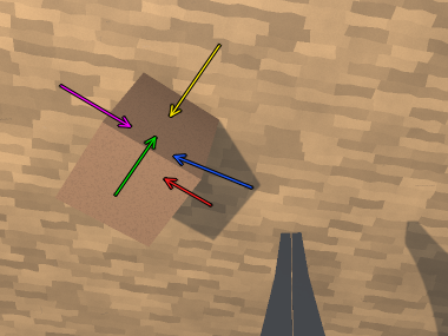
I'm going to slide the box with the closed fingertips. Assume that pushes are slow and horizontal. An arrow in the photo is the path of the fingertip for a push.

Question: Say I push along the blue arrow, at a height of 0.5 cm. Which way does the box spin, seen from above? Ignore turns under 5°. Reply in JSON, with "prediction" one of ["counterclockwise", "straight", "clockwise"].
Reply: {"prediction": "clockwise"}
